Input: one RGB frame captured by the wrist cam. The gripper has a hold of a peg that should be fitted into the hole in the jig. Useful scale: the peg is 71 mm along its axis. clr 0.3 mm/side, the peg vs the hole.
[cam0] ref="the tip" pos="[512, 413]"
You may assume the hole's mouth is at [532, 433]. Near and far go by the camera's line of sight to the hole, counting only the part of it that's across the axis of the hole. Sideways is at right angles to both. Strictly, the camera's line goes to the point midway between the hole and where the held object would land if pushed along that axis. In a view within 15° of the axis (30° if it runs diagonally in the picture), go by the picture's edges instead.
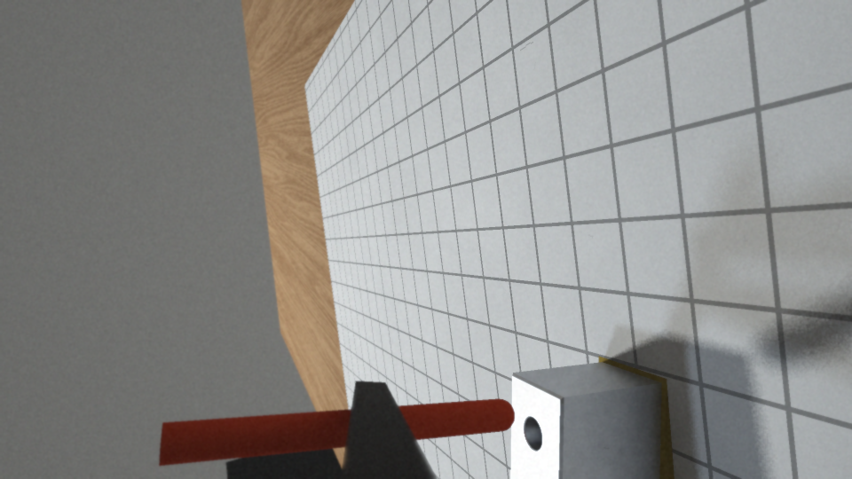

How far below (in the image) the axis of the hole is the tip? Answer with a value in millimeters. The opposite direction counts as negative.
-5
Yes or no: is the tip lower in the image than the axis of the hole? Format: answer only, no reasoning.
No
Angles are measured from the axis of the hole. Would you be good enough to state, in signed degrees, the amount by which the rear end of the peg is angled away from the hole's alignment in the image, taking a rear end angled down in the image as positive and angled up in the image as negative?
-3°
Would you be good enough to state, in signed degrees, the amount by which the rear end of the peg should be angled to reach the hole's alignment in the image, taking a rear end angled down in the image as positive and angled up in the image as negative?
+3°
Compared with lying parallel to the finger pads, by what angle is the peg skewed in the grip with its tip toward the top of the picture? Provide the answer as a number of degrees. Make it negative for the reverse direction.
-1
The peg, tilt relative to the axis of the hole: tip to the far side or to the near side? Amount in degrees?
Far side, 2 degrees
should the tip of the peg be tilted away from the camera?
no
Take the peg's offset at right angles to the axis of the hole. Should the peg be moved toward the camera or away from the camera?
away from the camera
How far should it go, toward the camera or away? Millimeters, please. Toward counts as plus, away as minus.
-8 mm
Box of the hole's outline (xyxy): [523, 417, 542, 450]
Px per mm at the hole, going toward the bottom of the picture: 4.4
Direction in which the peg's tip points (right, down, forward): [0.91, 0.06, 0.40]
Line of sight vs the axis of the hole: 58 degrees
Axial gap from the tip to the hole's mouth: 9 mm
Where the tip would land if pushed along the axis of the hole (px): [547, 408]
